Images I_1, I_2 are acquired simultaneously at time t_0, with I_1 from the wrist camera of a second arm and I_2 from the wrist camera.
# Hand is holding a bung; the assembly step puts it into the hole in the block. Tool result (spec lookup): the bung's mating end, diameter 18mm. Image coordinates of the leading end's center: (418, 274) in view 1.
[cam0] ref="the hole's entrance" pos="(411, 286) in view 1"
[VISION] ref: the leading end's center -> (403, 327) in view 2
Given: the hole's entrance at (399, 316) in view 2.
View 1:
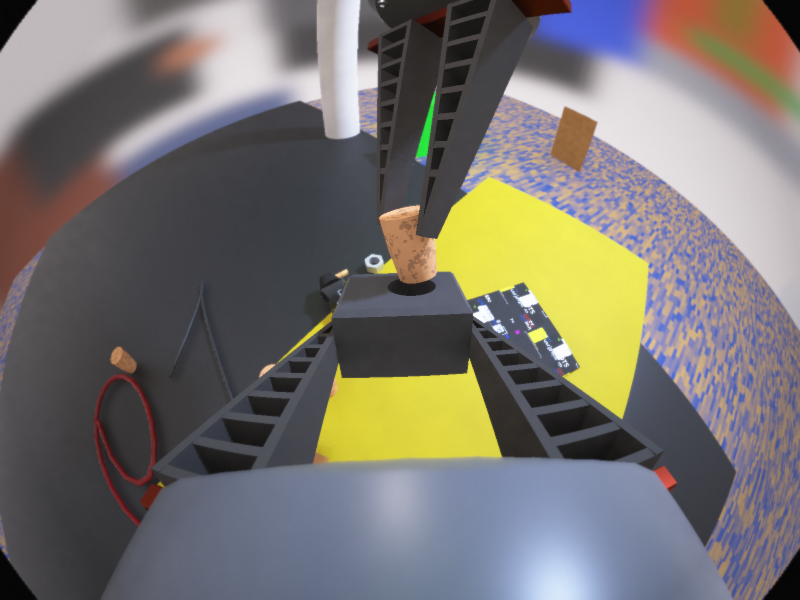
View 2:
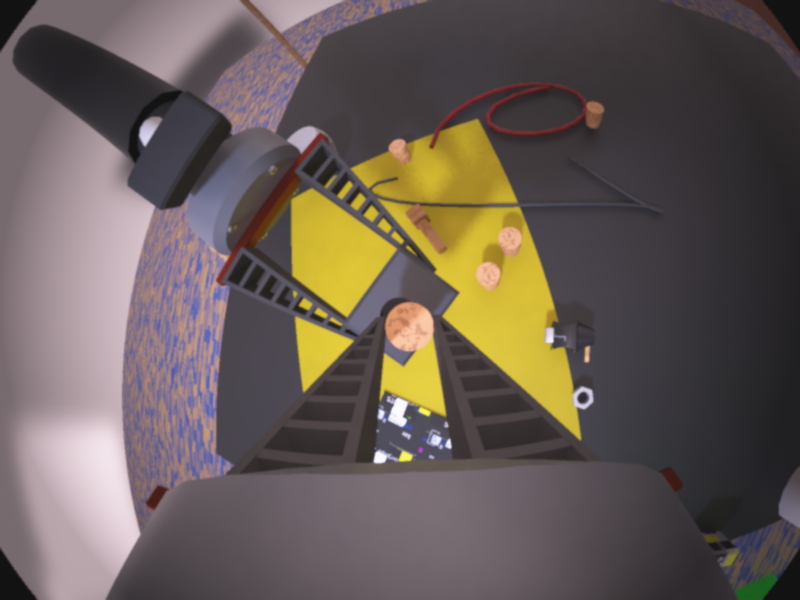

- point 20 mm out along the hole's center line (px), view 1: (410, 234)
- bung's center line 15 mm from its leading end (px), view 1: (410, 238)
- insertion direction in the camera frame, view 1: [0.04, 0.91, 0.42]
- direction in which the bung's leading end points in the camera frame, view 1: [0.22, 0.86, 0.47]
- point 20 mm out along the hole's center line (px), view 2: (400, 322)
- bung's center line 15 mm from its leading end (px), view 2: (406, 327)
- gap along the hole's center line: 2.9 mm
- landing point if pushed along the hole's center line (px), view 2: (403, 326)
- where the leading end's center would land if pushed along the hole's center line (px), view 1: (418, 281)
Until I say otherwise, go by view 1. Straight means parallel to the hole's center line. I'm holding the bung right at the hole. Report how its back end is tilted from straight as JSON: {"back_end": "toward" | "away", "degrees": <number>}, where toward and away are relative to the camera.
{"back_end": "toward", "degrees": 4}
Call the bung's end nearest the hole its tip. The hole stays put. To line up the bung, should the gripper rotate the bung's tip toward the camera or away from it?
Rotate the tip 4° toward the camera.
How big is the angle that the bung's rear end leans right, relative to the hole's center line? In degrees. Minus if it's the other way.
-10
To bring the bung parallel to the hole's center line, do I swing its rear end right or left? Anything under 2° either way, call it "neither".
right
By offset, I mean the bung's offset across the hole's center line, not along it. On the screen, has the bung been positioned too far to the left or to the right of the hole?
It has been positioned too far to the right.
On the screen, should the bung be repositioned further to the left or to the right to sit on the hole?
It should be repositioned further to the left.
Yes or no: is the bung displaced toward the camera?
No
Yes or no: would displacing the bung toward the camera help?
Yes
